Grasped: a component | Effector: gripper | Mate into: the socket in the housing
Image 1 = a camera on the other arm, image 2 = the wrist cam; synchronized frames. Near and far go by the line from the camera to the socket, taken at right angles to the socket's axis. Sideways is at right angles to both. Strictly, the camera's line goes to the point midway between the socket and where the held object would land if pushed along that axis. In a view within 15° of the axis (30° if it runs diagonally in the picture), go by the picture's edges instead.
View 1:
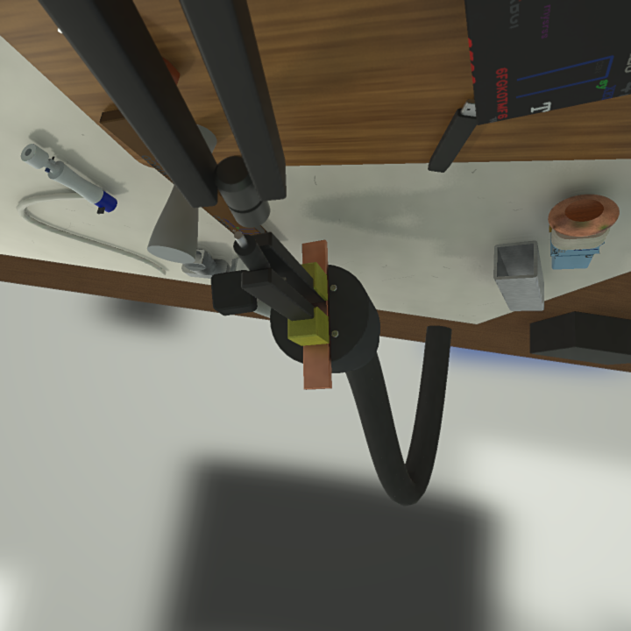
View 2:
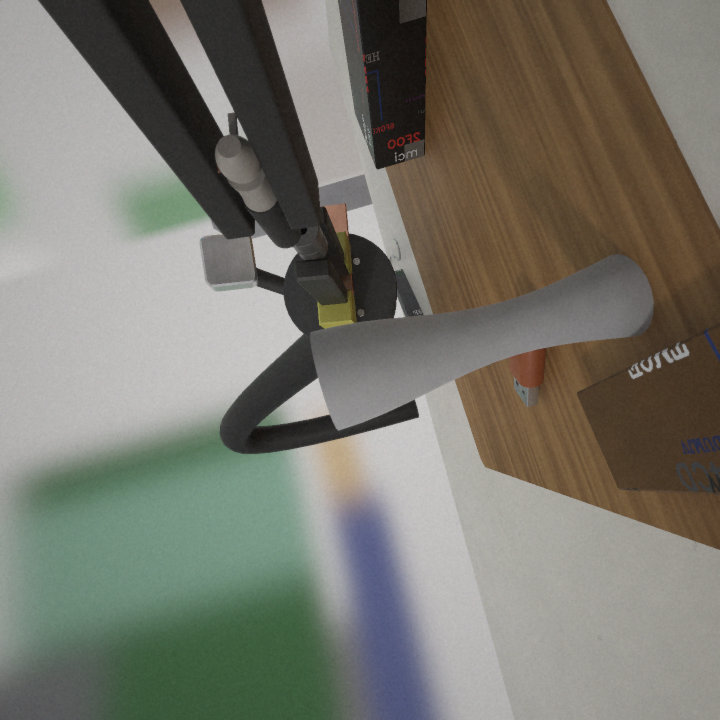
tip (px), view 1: (238, 235)
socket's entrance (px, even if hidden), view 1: (252, 211)
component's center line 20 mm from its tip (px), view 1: (251, 254)
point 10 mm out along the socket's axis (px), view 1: (258, 225)
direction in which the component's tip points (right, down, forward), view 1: [-0.10, -0.25, -0.96]
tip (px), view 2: (291, 242)
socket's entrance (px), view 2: (301, 229)
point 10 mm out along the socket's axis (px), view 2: (295, 219)
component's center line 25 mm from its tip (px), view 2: (273, 213)
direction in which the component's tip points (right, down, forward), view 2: [0.05, 0.06, 1.00]
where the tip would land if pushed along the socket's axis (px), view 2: (301, 254)
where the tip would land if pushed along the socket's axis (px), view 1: (226, 216)

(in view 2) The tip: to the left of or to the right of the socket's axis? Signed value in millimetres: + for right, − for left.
-0.1

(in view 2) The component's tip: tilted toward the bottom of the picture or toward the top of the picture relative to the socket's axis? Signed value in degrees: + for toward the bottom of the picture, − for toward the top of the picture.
1

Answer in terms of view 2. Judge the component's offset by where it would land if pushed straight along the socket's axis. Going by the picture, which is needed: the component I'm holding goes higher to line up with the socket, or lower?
higher

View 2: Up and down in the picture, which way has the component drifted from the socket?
Down

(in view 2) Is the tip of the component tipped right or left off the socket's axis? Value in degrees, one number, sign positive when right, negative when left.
-1
